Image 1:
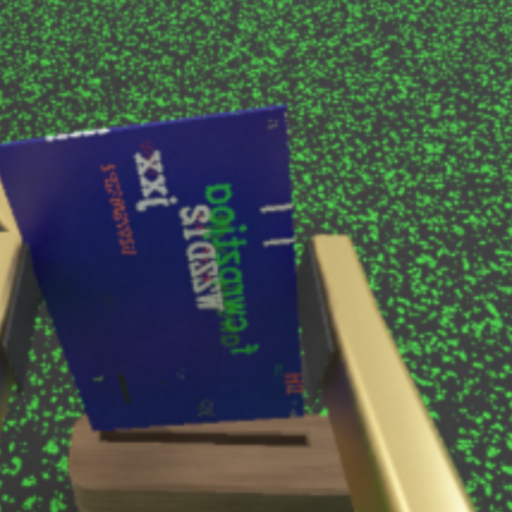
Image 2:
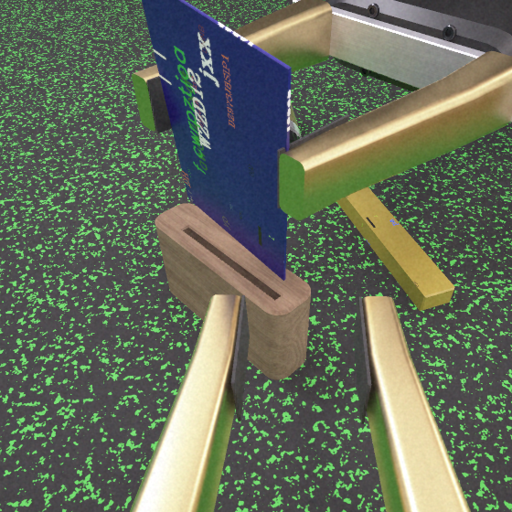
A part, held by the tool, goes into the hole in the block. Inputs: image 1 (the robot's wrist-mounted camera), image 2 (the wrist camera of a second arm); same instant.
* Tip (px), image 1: (195, 423)
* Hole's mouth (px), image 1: (202, 437)
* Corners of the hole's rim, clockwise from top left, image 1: (99, 429), (307, 434), (308, 445), (98, 440)
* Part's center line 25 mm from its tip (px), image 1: (181, 357)
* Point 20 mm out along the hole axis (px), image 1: (206, 400)
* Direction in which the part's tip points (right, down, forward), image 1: [0.18, 0.81, 0.56]
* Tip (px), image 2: (234, 237)
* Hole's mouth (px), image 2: (228, 259)
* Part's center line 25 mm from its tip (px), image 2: (228, 193)
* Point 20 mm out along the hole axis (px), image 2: (224, 220)
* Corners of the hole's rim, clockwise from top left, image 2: (182, 229), (188, 226), (281, 294), (275, 298)
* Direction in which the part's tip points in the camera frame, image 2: [-0.01, 0.53, 0.85]
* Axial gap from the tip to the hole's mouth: 12.0 mm
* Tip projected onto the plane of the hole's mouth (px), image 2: (236, 260)
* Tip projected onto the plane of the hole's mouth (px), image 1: (194, 444)
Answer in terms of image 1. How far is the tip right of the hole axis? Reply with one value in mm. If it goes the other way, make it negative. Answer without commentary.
-2.1
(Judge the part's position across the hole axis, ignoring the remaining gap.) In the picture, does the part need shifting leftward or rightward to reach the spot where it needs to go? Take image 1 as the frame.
It needs shifting rightward.
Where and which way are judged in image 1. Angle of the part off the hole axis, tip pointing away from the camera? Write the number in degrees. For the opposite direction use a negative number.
-8.5
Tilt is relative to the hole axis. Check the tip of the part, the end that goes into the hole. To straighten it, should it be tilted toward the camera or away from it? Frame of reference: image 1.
Away from it
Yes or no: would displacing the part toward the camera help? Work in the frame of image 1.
No
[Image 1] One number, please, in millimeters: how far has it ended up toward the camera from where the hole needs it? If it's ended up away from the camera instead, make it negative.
+2.2 mm
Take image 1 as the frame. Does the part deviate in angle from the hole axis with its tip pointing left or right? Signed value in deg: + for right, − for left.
10.4
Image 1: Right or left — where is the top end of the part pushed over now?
It is pushed over to the left.
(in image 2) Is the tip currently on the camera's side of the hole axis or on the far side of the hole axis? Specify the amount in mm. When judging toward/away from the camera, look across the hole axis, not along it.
0.7 mm to the camera's side
